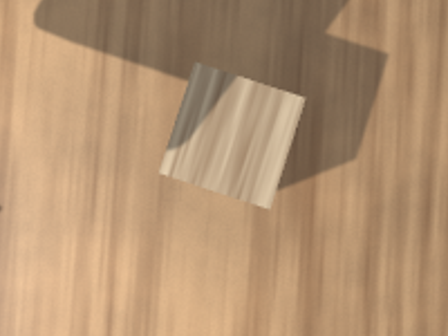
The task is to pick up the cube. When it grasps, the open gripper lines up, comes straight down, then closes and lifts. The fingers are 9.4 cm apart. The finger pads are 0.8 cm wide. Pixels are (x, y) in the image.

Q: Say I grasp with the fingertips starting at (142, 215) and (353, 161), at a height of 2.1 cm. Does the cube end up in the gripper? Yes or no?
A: No
